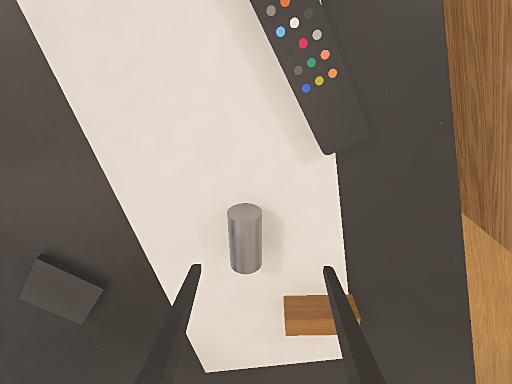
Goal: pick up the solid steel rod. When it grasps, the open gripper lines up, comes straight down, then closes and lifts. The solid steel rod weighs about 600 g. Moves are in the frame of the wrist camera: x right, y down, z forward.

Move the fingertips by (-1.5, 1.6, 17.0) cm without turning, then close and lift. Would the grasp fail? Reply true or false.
false
